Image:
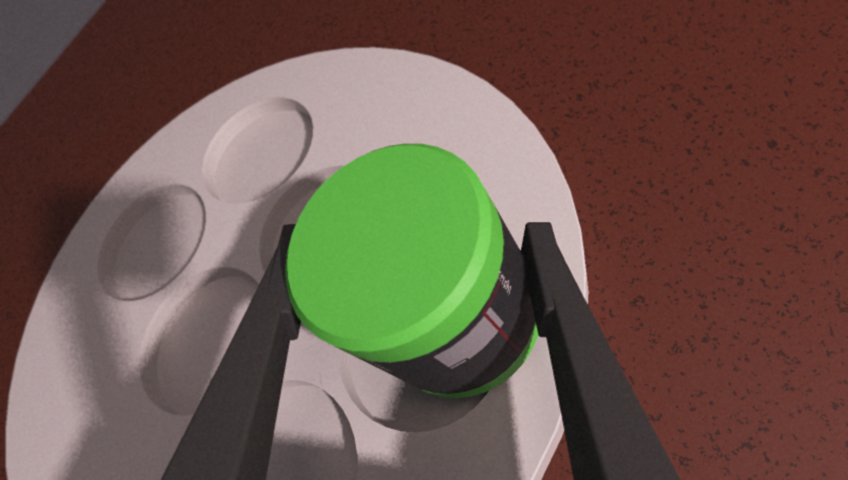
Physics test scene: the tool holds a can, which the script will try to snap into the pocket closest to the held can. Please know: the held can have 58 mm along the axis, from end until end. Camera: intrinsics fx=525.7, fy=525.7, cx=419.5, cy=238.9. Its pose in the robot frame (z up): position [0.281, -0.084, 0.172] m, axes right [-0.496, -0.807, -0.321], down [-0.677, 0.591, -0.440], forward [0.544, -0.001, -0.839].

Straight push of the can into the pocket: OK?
No. Swing the can's rear end 4.2 degrees right, pivoting on its leading end. Shift the can 15.0 mm left and 6.1 mm down in the image. Then guide it straight in.

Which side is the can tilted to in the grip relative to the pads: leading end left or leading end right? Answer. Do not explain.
right

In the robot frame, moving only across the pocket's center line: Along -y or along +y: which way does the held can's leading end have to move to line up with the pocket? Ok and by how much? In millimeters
16.0 mm +y

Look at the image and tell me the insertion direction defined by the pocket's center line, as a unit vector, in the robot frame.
[0.00, 0.00, -1.00]

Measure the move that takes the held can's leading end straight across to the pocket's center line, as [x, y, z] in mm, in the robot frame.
[2.7, 16.0, 0.0]

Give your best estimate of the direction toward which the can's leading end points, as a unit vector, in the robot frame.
[-0.04, -0.06, -1.00]

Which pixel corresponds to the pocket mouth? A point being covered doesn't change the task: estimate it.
x=417, y=338

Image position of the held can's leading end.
x=460, y=314

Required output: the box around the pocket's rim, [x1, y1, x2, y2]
[337, 258, 505, 431]

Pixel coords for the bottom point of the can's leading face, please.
x=463, y=391

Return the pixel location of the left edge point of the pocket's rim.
x=338, y=346

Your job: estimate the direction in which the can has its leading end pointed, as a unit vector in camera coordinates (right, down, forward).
[0.39, 0.43, 0.82]

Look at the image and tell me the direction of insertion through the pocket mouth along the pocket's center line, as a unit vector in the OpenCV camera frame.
[0.32, 0.44, 0.84]

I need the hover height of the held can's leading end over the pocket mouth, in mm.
1.9

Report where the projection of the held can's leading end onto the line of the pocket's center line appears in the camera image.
x=415, y=337

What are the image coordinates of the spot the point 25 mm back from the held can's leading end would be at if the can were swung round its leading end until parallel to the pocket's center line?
x=437, y=285

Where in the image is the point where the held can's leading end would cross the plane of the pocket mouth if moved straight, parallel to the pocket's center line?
x=462, y=315
